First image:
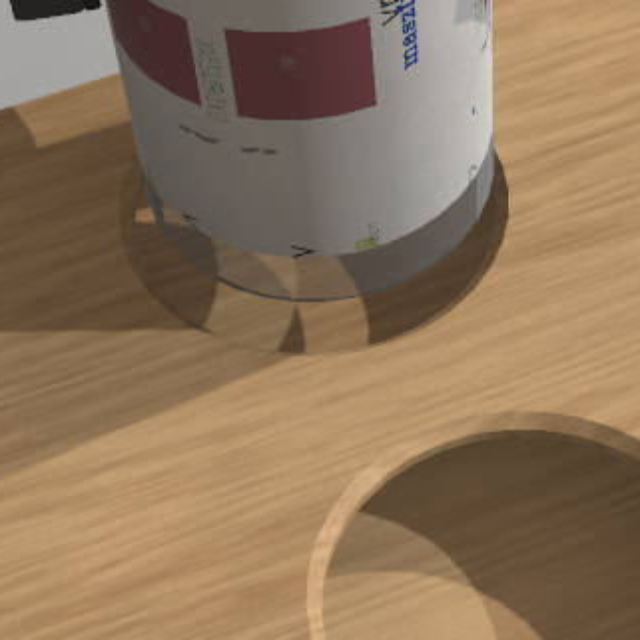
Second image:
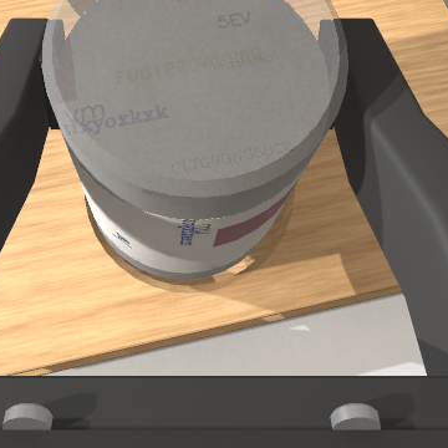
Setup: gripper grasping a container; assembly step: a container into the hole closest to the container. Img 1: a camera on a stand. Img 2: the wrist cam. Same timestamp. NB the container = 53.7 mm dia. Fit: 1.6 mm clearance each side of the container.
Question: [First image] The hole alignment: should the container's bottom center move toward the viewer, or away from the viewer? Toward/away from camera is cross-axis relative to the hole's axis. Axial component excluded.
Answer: toward
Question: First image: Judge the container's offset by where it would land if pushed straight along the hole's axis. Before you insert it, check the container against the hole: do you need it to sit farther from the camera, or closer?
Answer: Closer
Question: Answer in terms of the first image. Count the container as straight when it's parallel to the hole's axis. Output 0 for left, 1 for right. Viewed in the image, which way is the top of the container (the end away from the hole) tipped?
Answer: 0
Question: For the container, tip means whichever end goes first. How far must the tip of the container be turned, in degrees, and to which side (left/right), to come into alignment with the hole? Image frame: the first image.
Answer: 2 degrees, left
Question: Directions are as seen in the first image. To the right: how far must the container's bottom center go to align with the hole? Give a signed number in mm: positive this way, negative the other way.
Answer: -1
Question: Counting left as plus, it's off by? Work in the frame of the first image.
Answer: -1 mm
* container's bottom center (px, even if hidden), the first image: [321, 173]
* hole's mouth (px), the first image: [314, 201]
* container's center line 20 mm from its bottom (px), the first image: [310, 82]
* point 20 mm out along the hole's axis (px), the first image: [307, 111]
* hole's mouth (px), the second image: [189, 178]
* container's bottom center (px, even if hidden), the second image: [184, 178]
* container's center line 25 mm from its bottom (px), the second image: [186, 148]
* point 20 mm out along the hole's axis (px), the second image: [190, 155]
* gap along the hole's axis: 5 mm
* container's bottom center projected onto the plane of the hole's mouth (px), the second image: [184, 182]
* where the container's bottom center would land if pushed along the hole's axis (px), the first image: [322, 193]
